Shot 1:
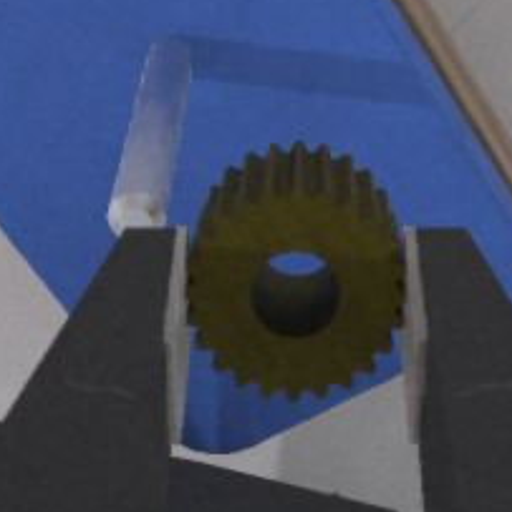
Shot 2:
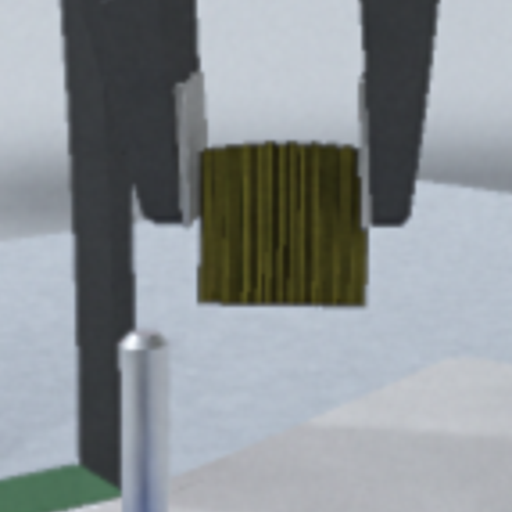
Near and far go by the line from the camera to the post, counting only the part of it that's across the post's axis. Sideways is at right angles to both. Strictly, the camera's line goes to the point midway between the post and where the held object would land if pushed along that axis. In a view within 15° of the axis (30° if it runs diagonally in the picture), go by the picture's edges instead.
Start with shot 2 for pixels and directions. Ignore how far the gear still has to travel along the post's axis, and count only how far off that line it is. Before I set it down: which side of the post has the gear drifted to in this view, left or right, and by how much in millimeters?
Right, 18.9 millimeters
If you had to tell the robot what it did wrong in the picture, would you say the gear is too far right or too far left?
I'd say it's too far right.
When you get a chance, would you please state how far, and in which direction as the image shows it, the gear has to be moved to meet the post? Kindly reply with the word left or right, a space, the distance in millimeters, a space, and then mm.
left 18.9 mm
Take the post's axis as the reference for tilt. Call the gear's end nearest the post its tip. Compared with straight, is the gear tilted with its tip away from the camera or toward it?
It's tilted with its tip toward the camera.
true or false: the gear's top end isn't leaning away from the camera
false
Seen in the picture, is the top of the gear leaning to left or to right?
right
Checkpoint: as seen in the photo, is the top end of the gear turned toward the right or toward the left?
right
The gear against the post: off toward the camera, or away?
toward the camera
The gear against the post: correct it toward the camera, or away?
away
